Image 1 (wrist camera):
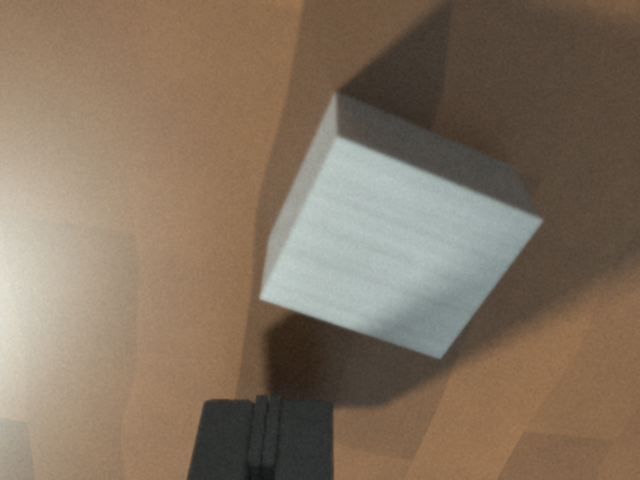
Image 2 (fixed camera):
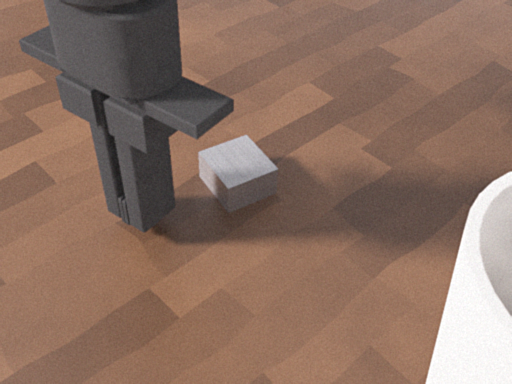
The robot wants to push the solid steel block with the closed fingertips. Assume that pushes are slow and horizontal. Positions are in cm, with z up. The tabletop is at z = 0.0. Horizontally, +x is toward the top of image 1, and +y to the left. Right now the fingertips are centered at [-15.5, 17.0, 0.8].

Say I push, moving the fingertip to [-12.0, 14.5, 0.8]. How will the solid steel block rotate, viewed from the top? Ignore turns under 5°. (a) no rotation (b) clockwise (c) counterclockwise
c

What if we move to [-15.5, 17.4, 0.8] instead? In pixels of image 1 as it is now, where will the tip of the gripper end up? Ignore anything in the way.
[250, 431]

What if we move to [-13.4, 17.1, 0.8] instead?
[259, 352]

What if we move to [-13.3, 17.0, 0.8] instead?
[265, 350]
